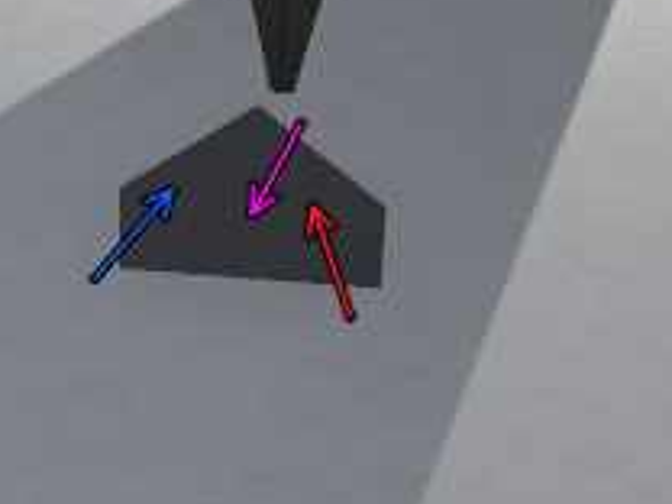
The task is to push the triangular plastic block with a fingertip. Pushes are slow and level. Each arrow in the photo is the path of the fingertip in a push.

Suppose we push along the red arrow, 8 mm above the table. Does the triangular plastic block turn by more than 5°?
Yes.
